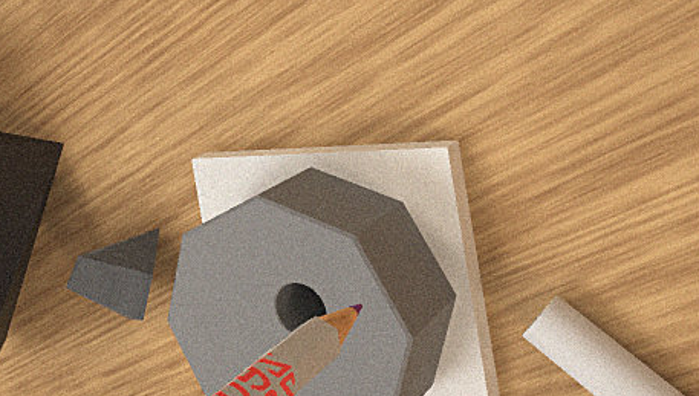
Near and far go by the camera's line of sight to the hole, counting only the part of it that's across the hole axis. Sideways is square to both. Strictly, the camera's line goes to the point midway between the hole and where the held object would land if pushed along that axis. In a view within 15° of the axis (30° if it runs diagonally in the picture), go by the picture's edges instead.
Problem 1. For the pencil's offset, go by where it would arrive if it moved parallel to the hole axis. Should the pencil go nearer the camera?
No
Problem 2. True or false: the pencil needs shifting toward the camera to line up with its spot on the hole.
False
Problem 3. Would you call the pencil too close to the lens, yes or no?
Yes
